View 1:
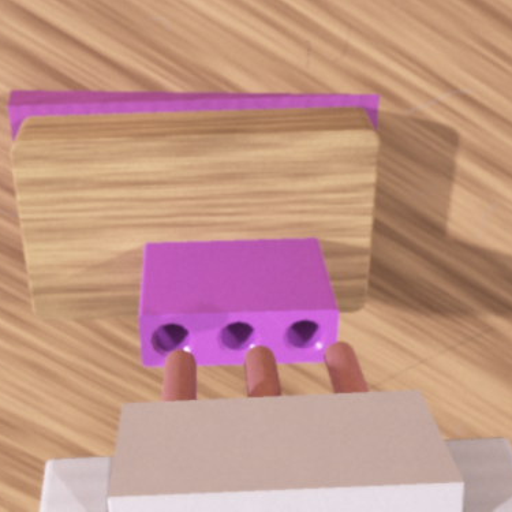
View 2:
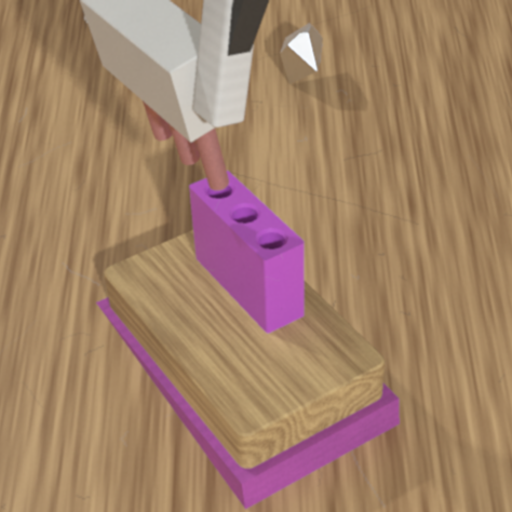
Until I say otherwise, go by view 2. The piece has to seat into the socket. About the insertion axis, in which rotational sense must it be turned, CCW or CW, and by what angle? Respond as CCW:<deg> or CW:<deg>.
CW:2
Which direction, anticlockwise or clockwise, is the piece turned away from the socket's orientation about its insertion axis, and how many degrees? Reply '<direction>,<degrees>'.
anticlockwise,2
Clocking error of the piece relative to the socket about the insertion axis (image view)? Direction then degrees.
CCW 2 deg
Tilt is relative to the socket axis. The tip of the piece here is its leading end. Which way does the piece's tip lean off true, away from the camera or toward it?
Away
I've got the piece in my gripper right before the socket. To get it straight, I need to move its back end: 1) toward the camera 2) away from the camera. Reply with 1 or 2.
2
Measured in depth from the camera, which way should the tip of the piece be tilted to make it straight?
Toward the camera
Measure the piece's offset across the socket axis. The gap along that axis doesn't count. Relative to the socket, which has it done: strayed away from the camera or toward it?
toward
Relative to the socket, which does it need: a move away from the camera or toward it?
away
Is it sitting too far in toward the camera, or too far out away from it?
Too far in toward the camera
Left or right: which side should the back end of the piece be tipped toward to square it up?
Right
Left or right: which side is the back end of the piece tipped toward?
Left
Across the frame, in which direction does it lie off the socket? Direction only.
left
